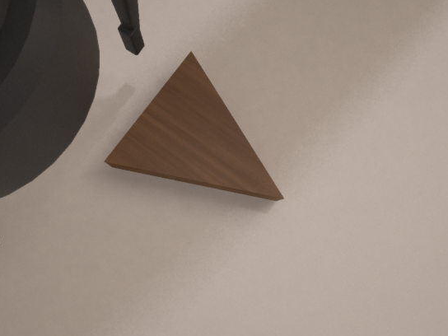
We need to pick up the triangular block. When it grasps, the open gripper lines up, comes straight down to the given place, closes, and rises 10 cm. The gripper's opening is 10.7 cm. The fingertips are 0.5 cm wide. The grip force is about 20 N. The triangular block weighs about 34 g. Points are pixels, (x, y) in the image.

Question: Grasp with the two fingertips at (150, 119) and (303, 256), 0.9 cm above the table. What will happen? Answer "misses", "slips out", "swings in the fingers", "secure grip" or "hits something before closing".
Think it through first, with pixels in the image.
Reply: Way in: a finger hits the triangular block at (144, 118).
Answer: hits something before closing
